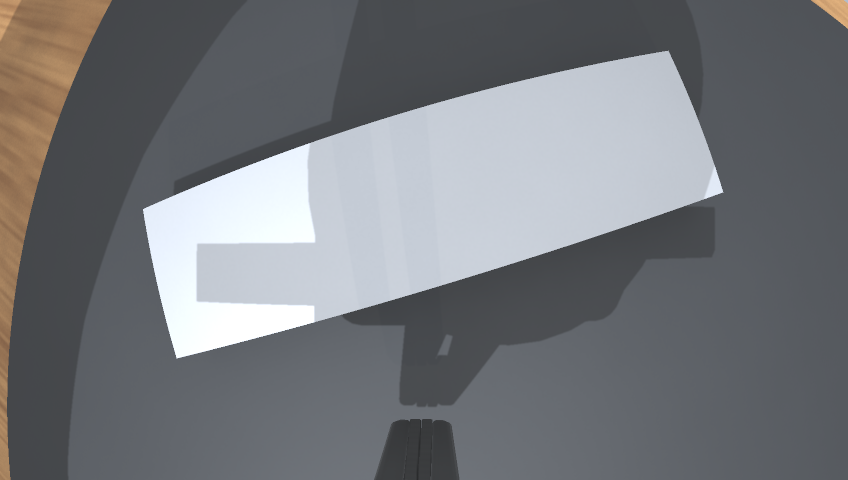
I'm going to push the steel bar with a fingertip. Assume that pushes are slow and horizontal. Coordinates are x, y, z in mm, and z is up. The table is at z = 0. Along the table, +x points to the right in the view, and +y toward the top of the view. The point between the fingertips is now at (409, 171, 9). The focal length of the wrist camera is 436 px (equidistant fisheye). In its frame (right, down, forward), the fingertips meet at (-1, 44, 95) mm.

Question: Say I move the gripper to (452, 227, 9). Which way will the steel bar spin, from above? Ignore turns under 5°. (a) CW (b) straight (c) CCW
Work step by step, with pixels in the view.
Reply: The push goes from (421, 427) to (602, 185).
In the view, it goes mostly up.
The center of mass is at (430, 199).
The push's line passes right of the center of mass.
Pushing up, right of the center of mass, turns it counterclockwise.
Answer: c
